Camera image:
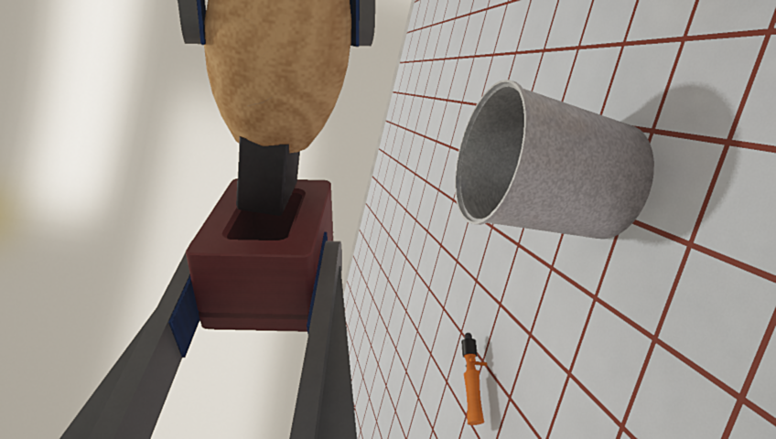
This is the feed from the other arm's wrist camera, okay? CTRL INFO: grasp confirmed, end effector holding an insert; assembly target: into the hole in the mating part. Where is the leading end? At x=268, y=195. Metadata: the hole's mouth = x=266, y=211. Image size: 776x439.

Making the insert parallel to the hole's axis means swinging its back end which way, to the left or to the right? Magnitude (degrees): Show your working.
Leading end at x=268, y=195
30 mm back along its center line: x=277, y=84
If it were straight, that would be at x=256, y=84
The difference has a component of 20.7 px to the right
At about 4.23 px/mm, that's 20.7 / 4.23 = 4.9 mm
Its back end leans asin(4.9 / 30) = 9° that way, so its leading end points to the left
So: 9 degrees left

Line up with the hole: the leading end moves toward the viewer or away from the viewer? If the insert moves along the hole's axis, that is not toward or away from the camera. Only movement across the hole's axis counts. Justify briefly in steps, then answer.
Leading end at x=268, y=195, hole at x=266, y=211
Gap along the axis ≈ 1.6 mm
Pushed straight in, it lands at x=269, y=201
Its miss has a component of 10.3 px away from the viewer
Scale that way ≈ 1.77 px/mm
Offset = 10.3 / 1.77 = 5.8 mm
So: Toward

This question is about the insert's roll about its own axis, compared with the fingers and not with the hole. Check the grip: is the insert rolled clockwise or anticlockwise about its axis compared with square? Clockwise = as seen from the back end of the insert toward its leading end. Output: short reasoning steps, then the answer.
Across its leading end, its midline runs from x=248, y=192 to x=289, y=198
Square in the fingers, that would run from x=247, y=194 to x=289, y=196
So it's rolled about 15° clockwise
So: Clockwise

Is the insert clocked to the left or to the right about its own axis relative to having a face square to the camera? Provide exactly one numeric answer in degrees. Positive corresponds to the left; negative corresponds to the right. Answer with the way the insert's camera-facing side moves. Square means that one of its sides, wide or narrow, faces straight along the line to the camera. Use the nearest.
11

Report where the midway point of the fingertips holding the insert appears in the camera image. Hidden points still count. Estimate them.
x=281, y=44

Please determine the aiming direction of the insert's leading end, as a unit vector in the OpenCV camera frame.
[-0.17, 0.89, 0.42]
